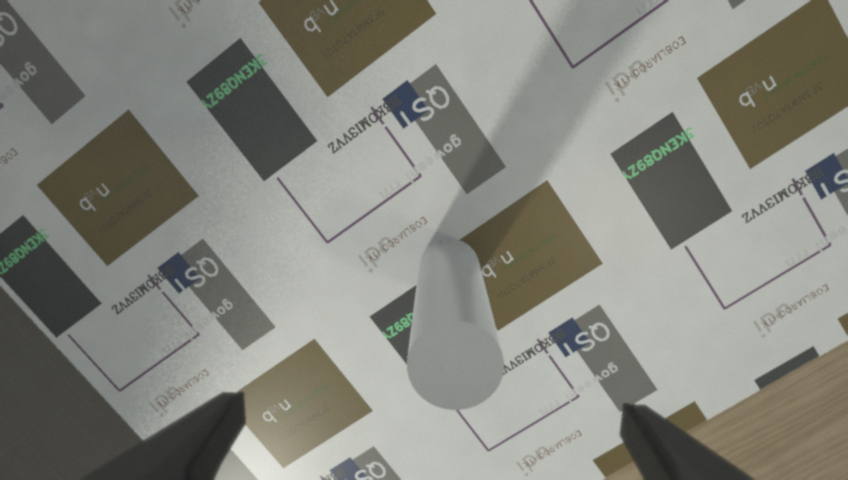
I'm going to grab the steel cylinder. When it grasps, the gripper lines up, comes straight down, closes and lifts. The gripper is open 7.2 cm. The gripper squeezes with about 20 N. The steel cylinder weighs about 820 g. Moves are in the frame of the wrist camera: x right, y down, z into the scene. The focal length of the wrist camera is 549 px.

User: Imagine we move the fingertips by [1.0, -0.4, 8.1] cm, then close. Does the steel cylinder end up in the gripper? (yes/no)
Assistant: no

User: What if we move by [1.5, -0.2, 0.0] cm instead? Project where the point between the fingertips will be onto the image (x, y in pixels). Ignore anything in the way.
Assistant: [510, 402]

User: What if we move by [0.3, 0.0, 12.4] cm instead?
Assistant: [434, 319]
